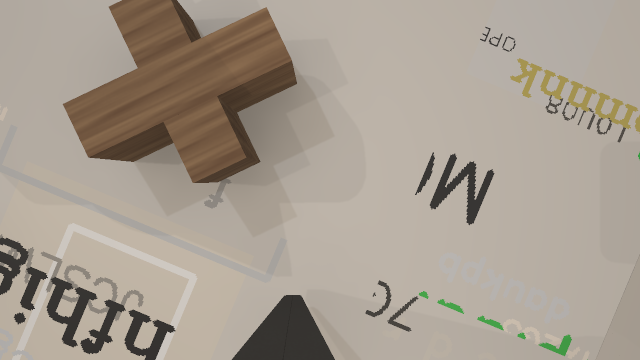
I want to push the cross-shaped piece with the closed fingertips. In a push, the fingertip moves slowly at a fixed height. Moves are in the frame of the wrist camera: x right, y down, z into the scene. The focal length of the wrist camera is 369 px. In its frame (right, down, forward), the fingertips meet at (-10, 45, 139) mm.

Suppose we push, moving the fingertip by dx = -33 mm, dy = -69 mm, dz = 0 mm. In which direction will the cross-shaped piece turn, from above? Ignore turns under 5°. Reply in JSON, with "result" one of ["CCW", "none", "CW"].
{"result": "none"}
